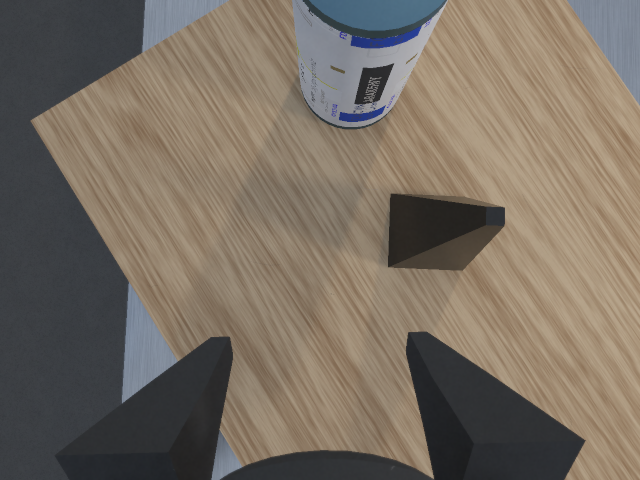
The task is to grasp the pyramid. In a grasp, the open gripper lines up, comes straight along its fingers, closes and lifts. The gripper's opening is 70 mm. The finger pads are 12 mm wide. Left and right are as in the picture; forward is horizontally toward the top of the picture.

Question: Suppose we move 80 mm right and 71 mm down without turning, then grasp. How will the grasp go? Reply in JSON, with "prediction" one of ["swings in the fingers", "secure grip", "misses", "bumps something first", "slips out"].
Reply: {"prediction": "misses"}

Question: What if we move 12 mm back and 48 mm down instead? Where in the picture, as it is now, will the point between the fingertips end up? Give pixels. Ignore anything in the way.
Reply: [318, 344]

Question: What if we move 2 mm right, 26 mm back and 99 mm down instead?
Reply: [321, 346]

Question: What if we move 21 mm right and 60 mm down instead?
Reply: [356, 317]

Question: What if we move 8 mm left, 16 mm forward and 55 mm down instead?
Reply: [305, 289]
